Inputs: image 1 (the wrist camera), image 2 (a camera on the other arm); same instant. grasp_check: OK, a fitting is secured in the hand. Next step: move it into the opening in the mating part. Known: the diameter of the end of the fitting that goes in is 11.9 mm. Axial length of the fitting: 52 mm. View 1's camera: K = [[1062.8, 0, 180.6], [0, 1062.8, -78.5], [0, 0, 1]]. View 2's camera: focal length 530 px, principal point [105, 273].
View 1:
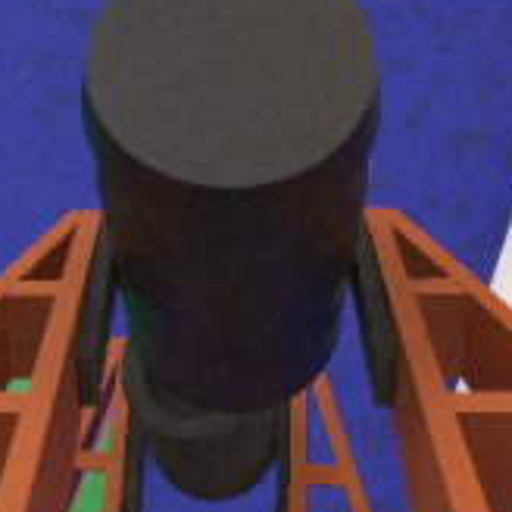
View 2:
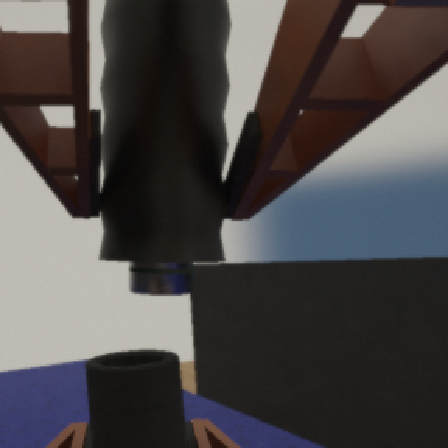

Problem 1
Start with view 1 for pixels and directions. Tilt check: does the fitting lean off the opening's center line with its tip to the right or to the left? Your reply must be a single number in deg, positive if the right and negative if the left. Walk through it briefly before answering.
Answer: Tip at [234, 319]
50 mm back along its center line: [229, 69]
If it were straight, that would be at [167, 49]
The difference has a component of 52.7 px to the right
At about 13.18 px/mm, that's 52.7 / 13.18 = 4.0 mm
Its back end leans asin(4.0 / 50) = 5° that way, so its tip points to the left
=> -5
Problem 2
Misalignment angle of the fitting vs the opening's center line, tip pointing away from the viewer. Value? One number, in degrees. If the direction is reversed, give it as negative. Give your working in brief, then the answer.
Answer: Tip at [234, 319]
50 mm back along its center line: [229, 69]
If it were straight, that would be at [167, 49]
The difference has a component of 34.7 px toward the viewer
At about 10.71 px/mm, that's 34.7 / 10.71 = 3.2 mm
Its back end leans asin(3.2 / 50) = 4° that way, so its tip points away from the viewer
=> 4
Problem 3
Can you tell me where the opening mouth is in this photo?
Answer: [191, 363]
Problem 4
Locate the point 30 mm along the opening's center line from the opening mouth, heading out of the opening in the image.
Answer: [151, 246]
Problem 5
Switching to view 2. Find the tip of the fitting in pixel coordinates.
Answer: [160, 292]
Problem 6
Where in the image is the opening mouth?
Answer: [131, 358]
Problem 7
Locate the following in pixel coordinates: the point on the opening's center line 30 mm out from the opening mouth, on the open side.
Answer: [118, 195]
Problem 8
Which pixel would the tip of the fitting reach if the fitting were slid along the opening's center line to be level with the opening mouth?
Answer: [165, 355]
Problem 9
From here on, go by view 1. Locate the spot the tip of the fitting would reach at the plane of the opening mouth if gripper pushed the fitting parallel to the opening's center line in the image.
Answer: [244, 360]
